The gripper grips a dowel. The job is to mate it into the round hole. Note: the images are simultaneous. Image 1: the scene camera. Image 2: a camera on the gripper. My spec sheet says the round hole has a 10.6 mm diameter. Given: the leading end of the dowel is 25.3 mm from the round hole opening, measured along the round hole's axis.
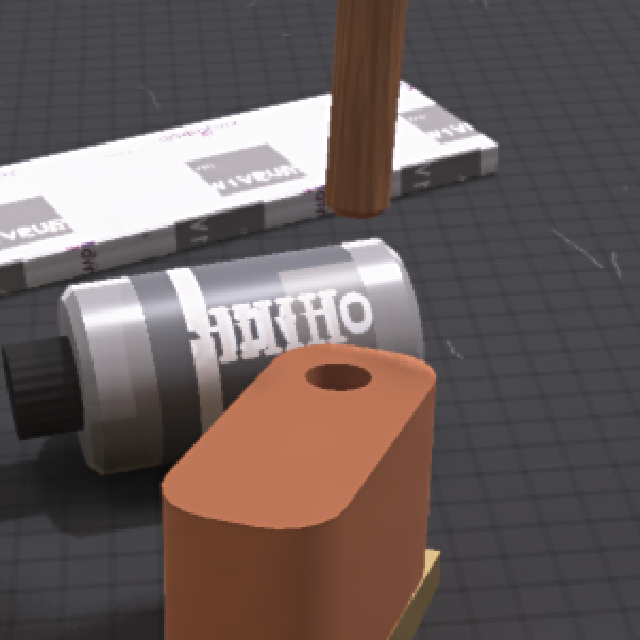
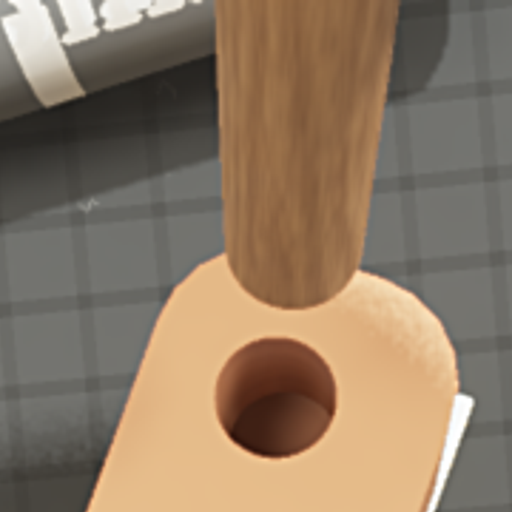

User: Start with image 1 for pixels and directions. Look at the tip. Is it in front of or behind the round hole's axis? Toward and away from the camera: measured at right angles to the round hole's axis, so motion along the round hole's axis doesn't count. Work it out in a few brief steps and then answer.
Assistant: Tip at (356, 211), round hole at (338, 376)
Gap along the axis ≈ 25.3 mm
Pushed straight in, it lands at (351, 361)
Its miss has a component of 15.4 px away from the viewer
Scale that way ≈ 2.56 px/mm
Offset = 15.4 / 2.56 = 6.0 mm
Final answer: behind
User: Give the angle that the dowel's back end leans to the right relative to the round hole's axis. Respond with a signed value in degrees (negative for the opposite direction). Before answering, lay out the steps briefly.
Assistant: Tip at (356, 211)
20 mm back along its center line: (366, 82)
If it were straight, that would be at (360, 83)
The difference has a component of 5.5 px to the right
At about 6.68 px/mm, that's 5.5 / 6.68 = 0.8 mm
Its back end leans asin(0.8 / 20) = 2° that way, so its tip points to the left
Final answer: 2
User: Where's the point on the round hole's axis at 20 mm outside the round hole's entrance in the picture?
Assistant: (342, 257)
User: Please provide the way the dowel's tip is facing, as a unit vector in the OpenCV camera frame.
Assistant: [-0.06, 0.90, 0.43]
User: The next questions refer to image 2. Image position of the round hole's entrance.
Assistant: (275, 397)
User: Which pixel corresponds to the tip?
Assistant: (293, 249)
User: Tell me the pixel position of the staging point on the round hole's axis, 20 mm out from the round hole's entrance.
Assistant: (267, 344)
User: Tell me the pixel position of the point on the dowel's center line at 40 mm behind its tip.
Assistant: (305, 23)
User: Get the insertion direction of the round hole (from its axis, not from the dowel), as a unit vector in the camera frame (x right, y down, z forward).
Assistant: [0.05, 0.04, 1.00]
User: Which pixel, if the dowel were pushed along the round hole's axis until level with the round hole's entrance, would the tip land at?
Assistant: (301, 328)
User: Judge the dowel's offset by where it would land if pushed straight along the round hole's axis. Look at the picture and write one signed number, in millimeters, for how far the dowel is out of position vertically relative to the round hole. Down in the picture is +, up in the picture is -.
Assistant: -5.9 mm
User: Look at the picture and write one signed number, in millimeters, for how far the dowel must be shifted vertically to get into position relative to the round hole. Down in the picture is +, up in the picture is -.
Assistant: +5.9 mm
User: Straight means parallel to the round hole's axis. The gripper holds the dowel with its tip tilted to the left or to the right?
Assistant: The tip is tilted to the left.
